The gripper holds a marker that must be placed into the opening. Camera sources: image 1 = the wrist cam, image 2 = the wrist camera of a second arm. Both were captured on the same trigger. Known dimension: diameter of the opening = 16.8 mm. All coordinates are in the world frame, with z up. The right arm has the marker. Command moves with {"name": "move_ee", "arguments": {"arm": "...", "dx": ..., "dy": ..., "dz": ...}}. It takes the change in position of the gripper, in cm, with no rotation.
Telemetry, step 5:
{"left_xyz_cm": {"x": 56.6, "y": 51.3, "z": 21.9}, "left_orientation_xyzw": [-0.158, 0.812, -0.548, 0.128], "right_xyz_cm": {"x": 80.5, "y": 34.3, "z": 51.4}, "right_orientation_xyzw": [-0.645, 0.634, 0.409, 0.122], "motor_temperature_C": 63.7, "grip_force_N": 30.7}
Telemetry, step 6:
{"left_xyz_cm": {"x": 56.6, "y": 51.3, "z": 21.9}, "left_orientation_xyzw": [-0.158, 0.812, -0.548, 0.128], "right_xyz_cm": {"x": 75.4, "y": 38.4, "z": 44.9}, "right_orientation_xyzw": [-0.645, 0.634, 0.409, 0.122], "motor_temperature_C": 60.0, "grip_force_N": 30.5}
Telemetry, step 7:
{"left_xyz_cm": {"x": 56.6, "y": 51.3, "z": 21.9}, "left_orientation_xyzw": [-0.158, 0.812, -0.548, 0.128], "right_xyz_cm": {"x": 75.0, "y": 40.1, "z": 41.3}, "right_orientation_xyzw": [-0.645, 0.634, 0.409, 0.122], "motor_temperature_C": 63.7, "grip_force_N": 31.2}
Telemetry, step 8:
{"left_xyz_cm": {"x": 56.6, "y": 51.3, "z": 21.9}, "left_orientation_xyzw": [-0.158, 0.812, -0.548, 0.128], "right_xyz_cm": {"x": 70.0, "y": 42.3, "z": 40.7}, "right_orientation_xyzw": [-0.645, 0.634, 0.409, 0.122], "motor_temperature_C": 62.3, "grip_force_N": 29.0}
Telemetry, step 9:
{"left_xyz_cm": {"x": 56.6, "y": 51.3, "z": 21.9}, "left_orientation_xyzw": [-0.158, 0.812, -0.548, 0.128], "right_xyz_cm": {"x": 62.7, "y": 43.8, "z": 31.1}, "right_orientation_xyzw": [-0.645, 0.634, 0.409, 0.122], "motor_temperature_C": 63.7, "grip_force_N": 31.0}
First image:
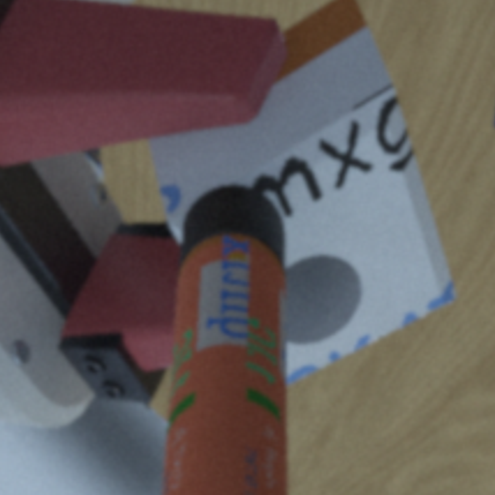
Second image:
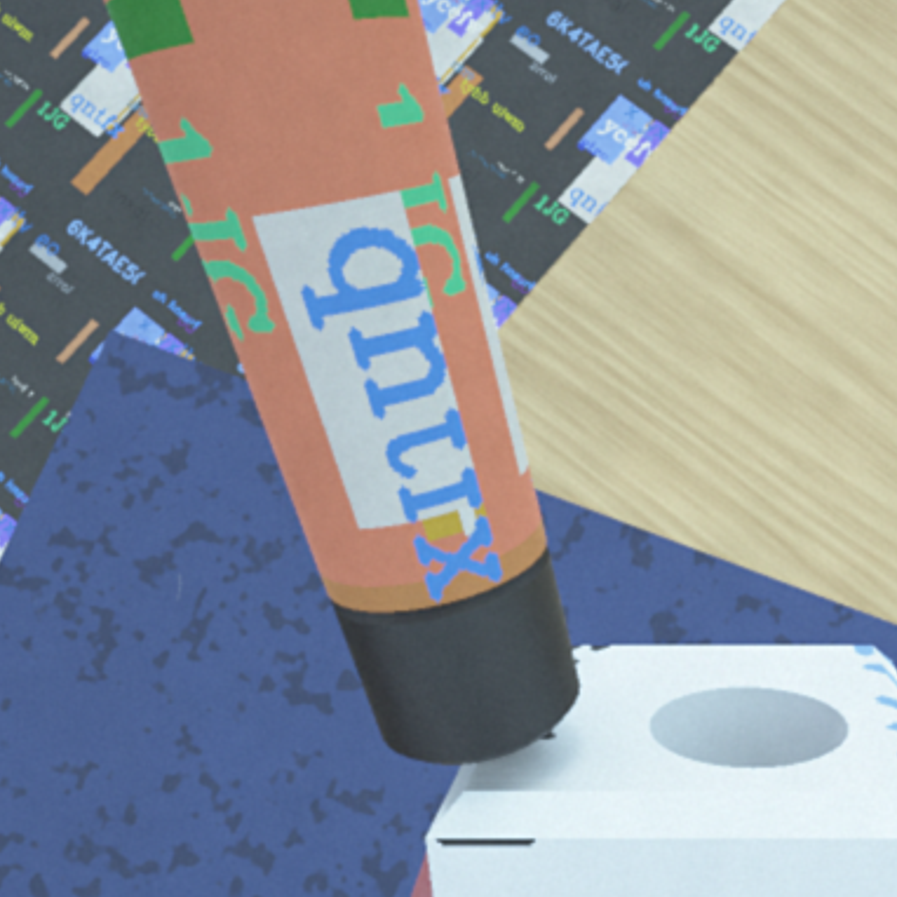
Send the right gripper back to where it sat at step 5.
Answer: {"name": "move_ee", "arguments": {"arm": "right", "dx": 17.8, "dy": -9.5, "dz": 20.3}}
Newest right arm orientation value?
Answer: [-0.645, 0.634, 0.409, 0.122]
